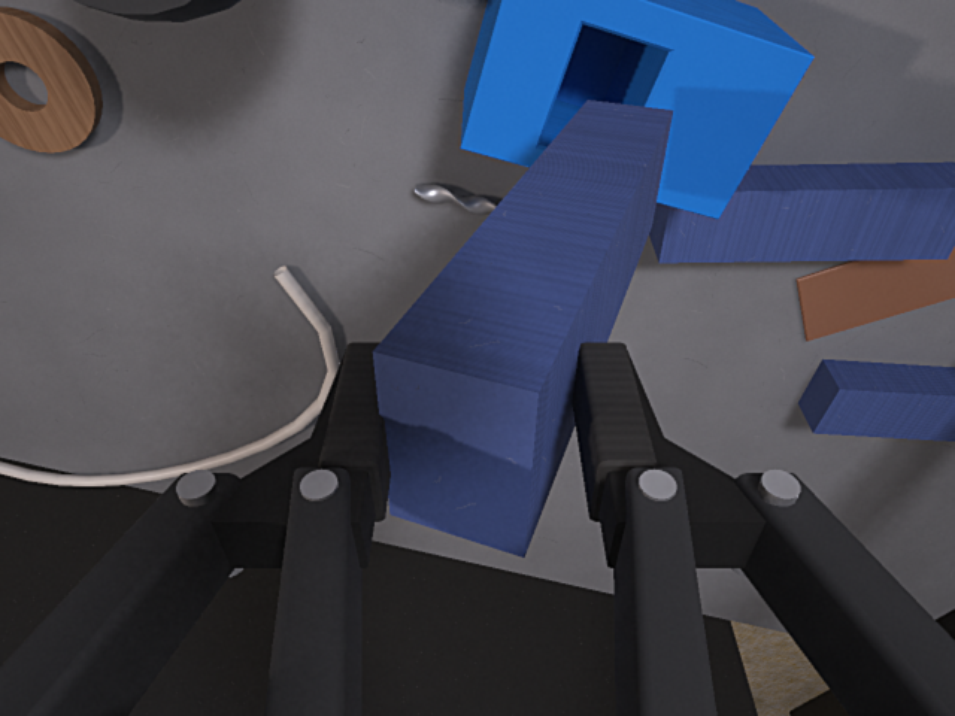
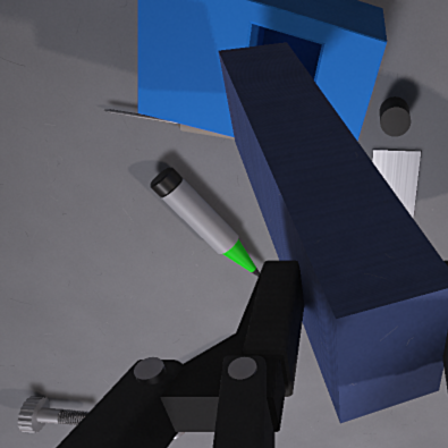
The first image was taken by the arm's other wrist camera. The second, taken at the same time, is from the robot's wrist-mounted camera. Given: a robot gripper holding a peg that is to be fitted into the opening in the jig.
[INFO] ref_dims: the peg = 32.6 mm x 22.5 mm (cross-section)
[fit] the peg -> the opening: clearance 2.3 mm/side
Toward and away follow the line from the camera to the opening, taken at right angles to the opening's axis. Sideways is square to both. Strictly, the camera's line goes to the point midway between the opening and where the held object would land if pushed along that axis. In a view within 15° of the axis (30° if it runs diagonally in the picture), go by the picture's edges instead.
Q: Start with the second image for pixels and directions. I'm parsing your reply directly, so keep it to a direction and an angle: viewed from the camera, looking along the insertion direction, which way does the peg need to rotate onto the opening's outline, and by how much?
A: clockwise 16°
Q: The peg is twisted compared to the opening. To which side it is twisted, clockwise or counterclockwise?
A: Counterclockwise
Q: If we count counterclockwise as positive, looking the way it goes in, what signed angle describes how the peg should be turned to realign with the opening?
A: -16°
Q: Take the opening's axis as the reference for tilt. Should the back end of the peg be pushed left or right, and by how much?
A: Left, 20°
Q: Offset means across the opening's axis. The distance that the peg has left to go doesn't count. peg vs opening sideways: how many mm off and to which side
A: 5 mm, left
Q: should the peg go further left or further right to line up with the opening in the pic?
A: further right
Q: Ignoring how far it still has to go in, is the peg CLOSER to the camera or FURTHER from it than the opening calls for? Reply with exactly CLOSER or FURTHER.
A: CLOSER
